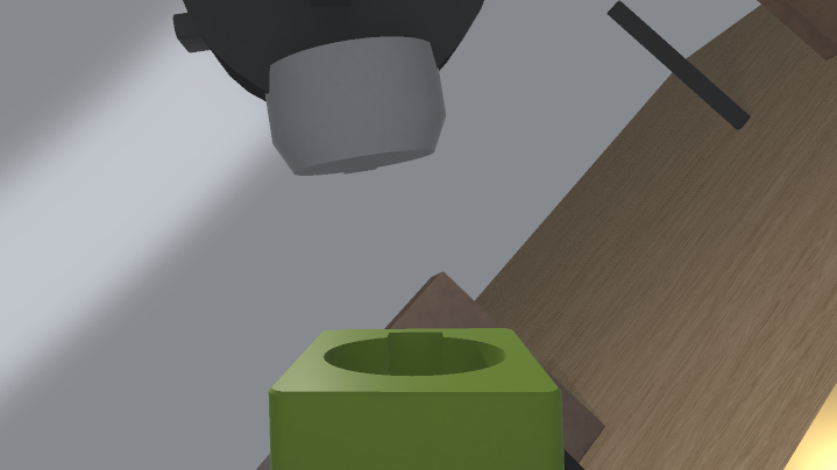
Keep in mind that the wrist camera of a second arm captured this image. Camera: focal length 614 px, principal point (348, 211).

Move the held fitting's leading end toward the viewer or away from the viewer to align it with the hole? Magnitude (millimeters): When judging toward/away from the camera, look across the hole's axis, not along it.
away, 9.3 mm
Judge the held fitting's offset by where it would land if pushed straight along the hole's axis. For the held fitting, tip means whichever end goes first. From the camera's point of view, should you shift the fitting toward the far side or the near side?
The far side
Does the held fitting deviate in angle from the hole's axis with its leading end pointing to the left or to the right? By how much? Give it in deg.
right, 7°
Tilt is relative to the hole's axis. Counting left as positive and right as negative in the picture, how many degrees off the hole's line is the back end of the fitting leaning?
7°
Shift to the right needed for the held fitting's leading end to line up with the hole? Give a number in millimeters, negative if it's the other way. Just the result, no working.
6.1
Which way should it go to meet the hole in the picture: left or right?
Right
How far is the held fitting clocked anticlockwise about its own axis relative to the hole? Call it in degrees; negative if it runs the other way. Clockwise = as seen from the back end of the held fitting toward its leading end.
9
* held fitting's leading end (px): (364, 163)
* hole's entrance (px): (413, 353)
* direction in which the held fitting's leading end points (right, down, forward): [0.15, 0.99, -0.02]
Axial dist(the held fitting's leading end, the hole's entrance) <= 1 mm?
no
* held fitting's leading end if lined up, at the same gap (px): (407, 167)
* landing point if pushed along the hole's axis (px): (370, 369)
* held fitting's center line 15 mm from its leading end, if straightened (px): (360, 51)
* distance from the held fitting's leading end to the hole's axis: 11.1 mm
